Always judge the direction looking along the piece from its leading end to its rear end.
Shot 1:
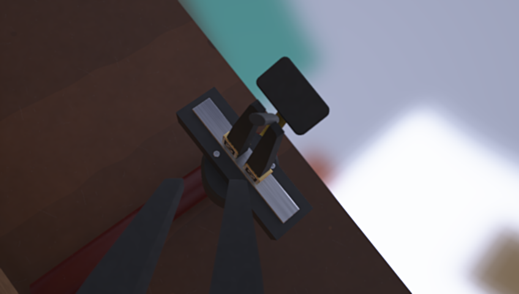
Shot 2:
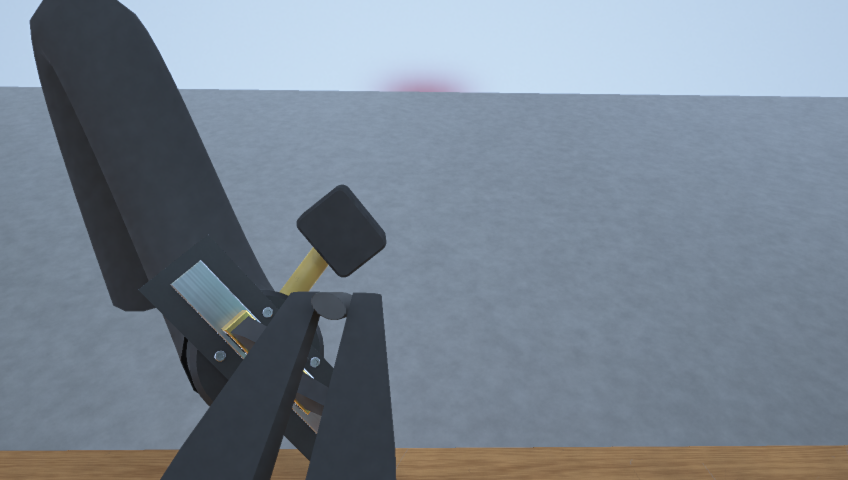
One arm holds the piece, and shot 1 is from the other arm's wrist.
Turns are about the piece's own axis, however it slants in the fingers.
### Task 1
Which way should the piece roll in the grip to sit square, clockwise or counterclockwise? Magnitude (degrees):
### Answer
28° clockwise
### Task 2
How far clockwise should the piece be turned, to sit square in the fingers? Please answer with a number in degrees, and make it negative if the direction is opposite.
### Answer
28
